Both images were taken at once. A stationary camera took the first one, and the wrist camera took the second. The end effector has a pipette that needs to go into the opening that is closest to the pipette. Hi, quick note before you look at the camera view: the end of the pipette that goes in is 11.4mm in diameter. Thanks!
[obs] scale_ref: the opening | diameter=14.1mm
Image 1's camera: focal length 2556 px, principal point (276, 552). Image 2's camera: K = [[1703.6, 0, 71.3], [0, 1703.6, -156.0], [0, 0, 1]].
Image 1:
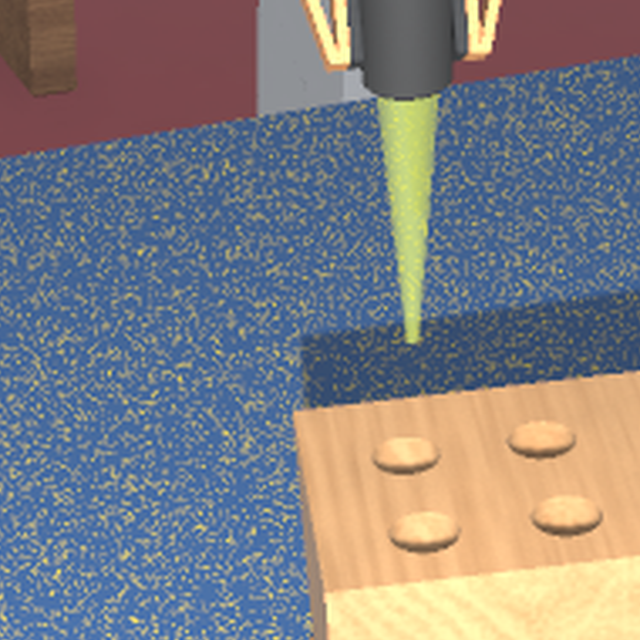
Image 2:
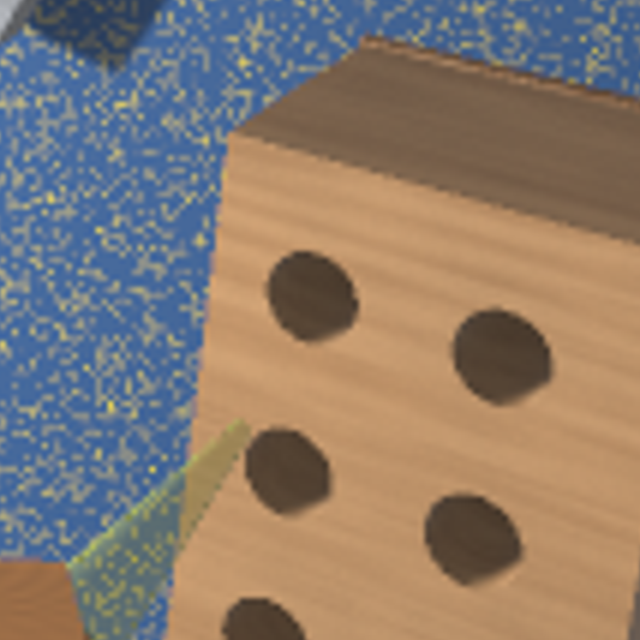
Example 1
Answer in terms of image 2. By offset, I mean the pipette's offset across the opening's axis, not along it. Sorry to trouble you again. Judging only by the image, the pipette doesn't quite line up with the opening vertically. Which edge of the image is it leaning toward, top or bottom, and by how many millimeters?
Bottom, 1 mm
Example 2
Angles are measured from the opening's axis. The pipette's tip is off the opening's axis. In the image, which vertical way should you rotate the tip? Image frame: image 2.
Down
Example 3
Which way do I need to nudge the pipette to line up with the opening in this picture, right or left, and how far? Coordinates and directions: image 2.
Left, 6 mm
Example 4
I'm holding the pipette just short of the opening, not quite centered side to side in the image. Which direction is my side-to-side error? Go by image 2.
Rightward.
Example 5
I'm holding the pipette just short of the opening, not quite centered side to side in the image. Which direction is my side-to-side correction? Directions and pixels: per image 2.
Leftward.
